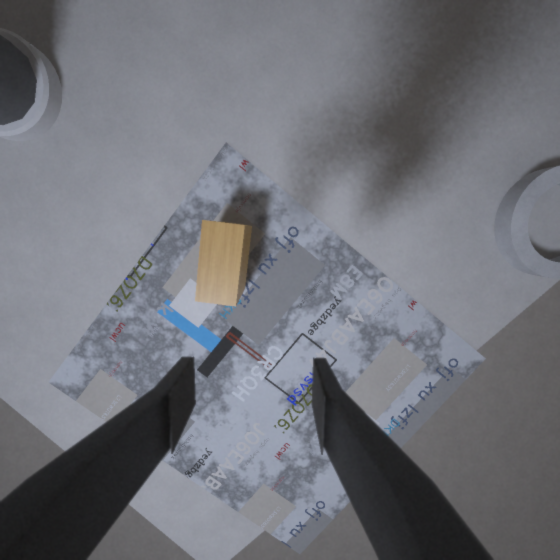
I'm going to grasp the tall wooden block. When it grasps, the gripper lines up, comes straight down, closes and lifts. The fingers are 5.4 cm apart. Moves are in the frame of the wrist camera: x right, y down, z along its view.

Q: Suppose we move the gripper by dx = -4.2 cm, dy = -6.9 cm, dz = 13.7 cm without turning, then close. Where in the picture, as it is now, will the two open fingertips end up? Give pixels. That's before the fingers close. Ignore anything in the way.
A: (188, 254) and (249, 254)

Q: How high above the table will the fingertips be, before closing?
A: 4.6 cm

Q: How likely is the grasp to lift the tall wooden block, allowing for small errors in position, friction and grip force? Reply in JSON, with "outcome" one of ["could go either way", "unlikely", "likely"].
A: {"outcome": "likely"}

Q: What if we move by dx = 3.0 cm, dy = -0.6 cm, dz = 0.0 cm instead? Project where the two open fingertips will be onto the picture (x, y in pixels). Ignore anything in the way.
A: (260, 368) and (377, 369)

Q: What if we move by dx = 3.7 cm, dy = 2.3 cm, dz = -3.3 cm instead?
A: (274, 475) and (425, 476)

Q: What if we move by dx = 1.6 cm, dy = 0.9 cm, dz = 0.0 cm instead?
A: (230, 400) and (347, 400)

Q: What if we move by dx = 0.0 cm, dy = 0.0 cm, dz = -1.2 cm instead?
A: (187, 389) and (315, 390)
